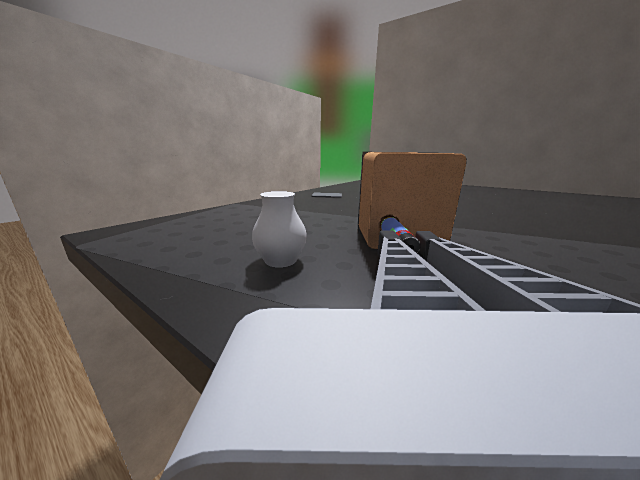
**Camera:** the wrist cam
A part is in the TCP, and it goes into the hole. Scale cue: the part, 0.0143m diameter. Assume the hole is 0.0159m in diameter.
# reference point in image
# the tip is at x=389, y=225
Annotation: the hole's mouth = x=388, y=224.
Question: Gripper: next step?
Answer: It's lined up and straight, so push it straight in.

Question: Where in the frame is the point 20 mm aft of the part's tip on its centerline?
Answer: x=396, y=232

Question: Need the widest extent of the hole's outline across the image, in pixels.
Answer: 19

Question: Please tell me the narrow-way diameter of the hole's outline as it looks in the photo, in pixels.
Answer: 17

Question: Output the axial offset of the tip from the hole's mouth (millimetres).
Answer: 1

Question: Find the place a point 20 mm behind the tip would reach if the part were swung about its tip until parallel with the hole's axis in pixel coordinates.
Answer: x=396, y=232

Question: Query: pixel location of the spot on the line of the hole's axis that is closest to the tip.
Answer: x=389, y=225
